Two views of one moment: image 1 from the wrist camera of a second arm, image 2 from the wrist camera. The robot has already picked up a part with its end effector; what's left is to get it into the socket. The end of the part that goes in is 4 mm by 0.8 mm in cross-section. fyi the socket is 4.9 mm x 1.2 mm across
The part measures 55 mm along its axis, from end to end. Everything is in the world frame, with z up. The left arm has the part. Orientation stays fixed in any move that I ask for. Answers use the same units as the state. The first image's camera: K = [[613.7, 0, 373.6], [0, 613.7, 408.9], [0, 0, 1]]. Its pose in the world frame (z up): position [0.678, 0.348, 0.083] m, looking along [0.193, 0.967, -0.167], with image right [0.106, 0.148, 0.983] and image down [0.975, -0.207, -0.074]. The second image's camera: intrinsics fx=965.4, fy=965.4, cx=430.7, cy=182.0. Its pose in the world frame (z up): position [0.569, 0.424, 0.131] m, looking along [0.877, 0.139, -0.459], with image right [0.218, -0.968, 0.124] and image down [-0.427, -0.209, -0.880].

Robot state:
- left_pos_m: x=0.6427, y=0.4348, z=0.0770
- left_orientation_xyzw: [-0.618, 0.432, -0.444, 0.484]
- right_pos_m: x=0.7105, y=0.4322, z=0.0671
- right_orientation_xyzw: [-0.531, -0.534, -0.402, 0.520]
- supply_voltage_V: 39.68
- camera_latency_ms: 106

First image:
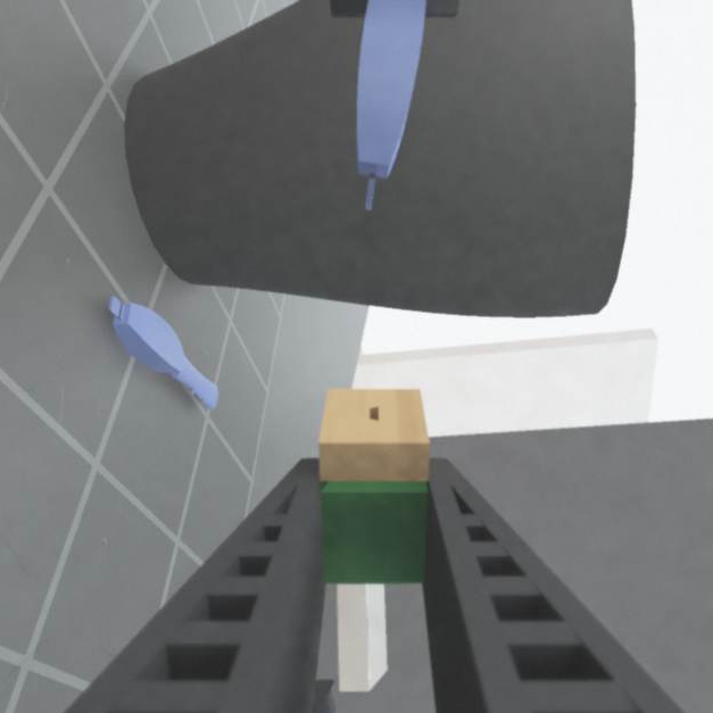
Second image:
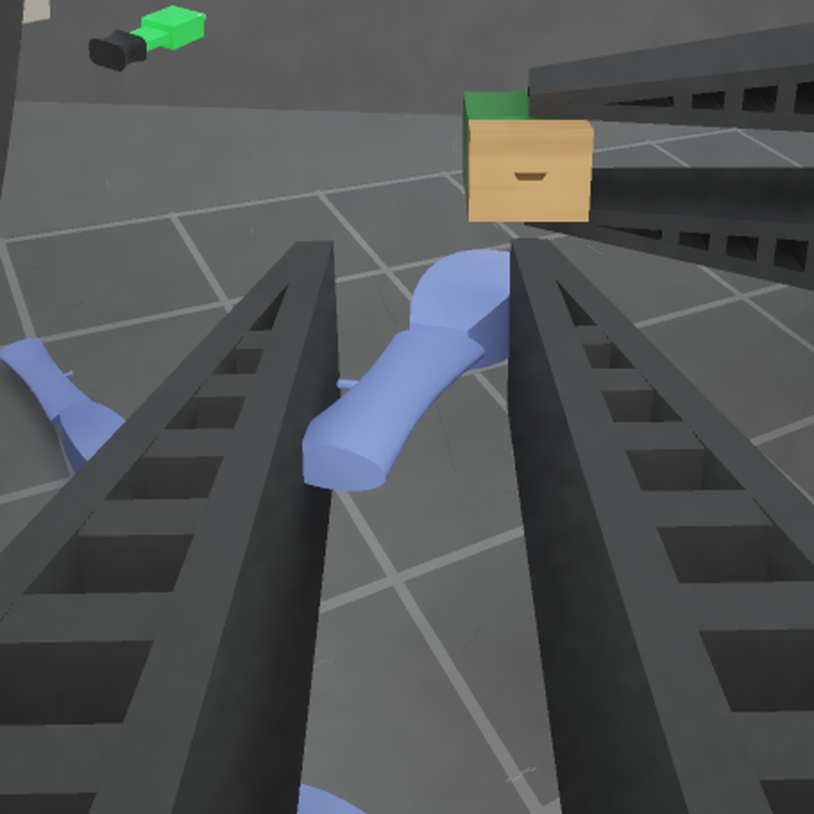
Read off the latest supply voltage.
39.68 V

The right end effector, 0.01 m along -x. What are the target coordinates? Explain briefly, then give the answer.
Now at x=0.7105, y=0.4322, z=0.0671
Move by x=-0.0100, y=0.0000, z=0.0000
x: 0.7105 - 0.0100 = 0.7005
y: 0.4322 + 0.0000 = 0.4322
z: 0.0671 + 0.0000 = 0.0671
So: x=0.7005, y=0.4322, z=0.0671
